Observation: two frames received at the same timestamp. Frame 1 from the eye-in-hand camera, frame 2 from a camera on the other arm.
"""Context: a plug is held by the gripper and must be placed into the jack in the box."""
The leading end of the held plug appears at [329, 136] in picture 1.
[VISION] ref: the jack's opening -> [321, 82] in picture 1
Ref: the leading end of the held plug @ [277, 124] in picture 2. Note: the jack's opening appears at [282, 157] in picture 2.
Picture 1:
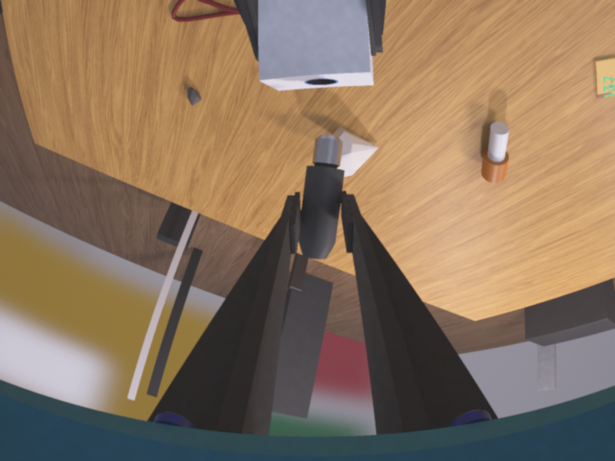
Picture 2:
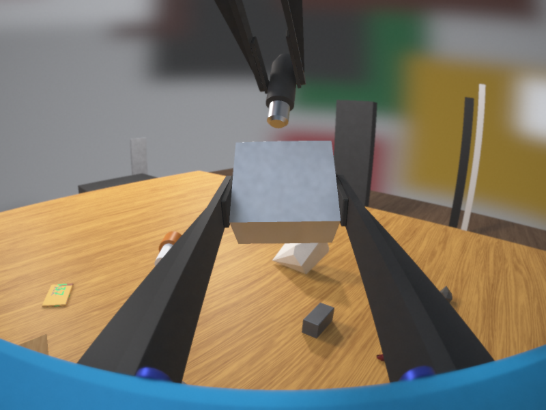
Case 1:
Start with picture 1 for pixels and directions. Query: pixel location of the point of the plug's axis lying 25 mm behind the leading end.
[322, 193]
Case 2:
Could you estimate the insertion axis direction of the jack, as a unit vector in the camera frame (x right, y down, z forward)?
[-0.03, -0.97, -0.22]
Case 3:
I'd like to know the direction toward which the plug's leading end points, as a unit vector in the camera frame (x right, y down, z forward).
[0.12, -0.99, -0.12]
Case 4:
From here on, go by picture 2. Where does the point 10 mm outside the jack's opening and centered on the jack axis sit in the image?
[282, 142]
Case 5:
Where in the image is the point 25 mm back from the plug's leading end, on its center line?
[281, 90]
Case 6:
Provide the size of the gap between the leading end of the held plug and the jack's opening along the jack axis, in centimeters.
2.4
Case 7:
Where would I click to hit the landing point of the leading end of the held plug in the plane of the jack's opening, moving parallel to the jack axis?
[277, 159]
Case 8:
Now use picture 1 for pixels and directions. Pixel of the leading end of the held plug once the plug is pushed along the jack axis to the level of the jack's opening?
[327, 82]
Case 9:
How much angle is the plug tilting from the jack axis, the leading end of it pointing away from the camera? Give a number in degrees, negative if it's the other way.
7
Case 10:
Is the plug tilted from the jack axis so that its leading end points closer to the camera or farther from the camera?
farther
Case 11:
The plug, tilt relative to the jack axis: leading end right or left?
right
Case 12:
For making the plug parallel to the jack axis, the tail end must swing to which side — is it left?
no
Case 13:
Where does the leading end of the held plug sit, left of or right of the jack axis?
right
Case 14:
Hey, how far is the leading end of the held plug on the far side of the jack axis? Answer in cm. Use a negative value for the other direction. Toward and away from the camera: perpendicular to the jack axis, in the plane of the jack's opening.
0.1
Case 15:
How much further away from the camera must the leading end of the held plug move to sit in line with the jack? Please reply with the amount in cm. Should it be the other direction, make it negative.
-0.1
